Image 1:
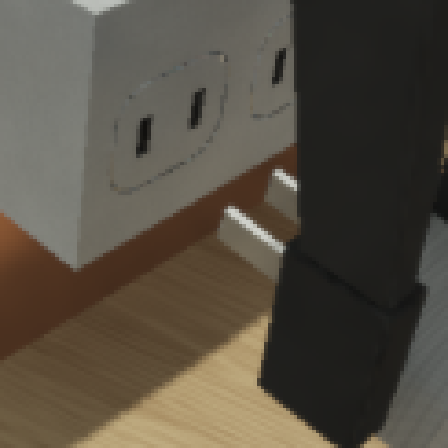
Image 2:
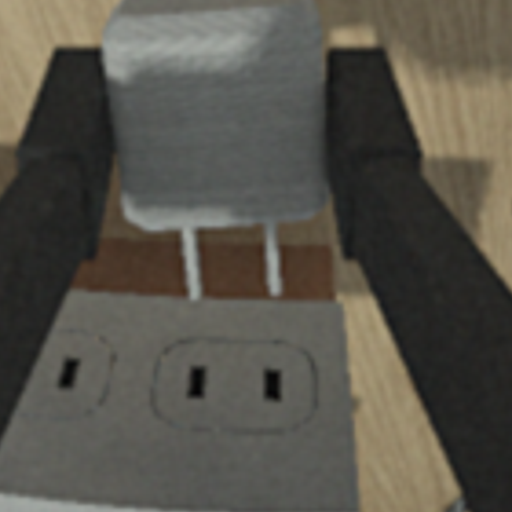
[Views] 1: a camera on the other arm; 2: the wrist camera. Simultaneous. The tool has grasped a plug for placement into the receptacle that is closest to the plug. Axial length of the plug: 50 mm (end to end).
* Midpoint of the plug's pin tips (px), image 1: [246, 202]
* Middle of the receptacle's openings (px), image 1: [170, 122]
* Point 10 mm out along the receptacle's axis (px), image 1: [215, 151]
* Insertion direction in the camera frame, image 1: [-0.66, -0.53, 0.54]
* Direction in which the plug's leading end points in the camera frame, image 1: [-0.71, -0.59, 0.39]
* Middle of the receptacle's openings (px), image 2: [234, 383]
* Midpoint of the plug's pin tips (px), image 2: [235, 287]
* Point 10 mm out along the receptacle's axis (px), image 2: [235, 344]
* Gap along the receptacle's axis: 17.6 mm
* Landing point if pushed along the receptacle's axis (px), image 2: [234, 360]
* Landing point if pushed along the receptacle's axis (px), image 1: [168, 149]
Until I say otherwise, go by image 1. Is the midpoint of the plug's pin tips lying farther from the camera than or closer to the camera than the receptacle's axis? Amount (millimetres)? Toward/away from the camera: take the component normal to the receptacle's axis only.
4.1 mm farther
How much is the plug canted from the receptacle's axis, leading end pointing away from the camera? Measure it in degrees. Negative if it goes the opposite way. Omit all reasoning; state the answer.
-9
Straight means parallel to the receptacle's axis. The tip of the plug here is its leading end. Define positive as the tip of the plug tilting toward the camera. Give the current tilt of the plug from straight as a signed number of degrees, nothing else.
9
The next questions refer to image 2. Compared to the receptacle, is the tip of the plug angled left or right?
Right.
